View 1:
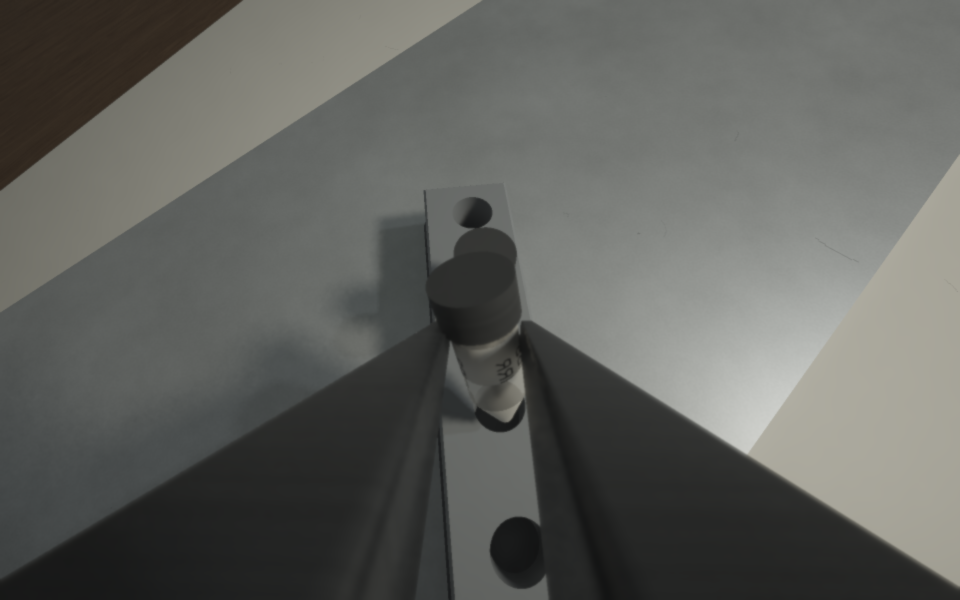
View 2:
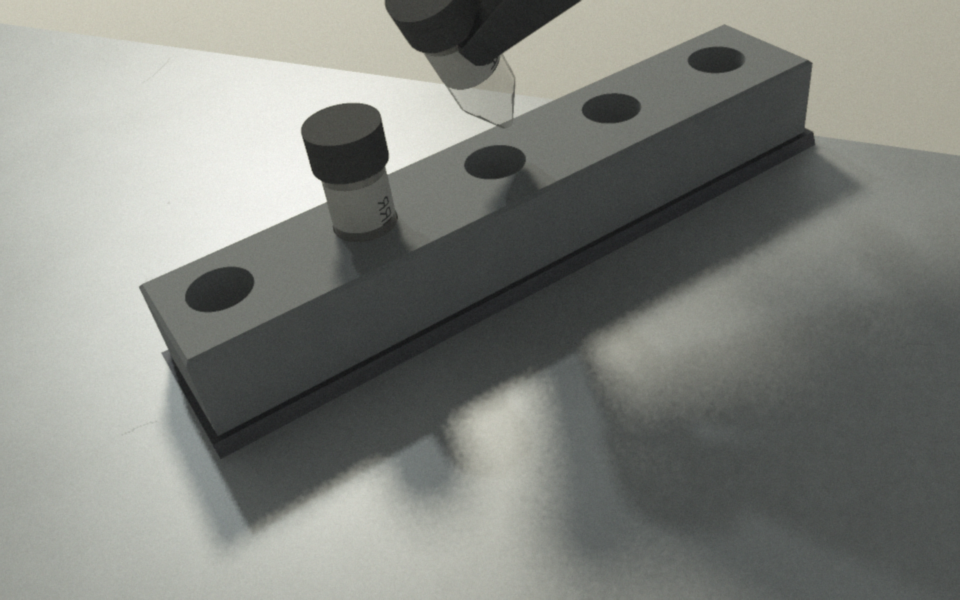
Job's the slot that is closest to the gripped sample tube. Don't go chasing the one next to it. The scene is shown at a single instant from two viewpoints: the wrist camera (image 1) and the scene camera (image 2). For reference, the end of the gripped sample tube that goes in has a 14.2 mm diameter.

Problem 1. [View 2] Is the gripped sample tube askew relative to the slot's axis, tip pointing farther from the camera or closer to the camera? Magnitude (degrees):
20° farther
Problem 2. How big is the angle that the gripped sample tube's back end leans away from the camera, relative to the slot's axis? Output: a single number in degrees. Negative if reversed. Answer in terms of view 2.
-20
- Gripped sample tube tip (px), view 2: [506, 122]
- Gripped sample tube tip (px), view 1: [505, 416]
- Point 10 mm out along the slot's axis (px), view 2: [490, 125]
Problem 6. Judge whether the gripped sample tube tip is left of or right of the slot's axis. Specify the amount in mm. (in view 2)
4 mm right
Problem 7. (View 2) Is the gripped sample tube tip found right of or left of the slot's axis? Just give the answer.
Right
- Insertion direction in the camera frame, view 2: [0.12, 0.75, 0.65]
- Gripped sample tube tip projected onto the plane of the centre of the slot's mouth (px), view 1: [503, 421]
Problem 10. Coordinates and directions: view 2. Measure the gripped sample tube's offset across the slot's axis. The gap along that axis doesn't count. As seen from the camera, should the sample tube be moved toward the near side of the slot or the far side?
near
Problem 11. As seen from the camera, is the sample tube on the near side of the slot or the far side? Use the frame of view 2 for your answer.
far
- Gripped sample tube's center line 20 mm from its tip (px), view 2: [473, 68]
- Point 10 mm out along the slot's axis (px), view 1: [501, 397]
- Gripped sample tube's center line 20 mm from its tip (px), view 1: [492, 366]
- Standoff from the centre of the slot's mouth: 9 mm
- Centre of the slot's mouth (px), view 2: [495, 161]
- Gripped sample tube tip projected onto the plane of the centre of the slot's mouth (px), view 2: [509, 153]
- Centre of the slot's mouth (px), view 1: [499, 405]
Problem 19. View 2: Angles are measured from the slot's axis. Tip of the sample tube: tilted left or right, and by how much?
Right by 17°
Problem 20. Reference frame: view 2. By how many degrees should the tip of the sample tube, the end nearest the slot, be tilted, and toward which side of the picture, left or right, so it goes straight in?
17° to the left
